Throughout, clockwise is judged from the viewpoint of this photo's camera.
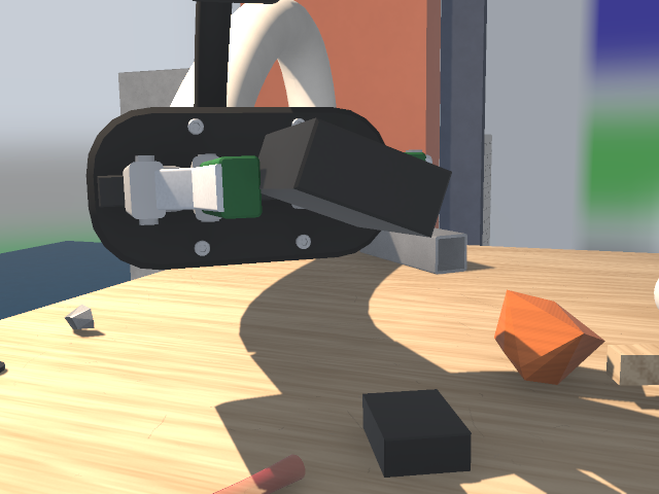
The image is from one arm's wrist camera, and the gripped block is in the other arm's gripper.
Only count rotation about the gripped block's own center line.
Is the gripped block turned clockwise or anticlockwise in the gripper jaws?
Clockwise
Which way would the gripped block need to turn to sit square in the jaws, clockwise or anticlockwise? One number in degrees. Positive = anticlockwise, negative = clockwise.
+21
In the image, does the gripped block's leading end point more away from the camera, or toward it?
Toward
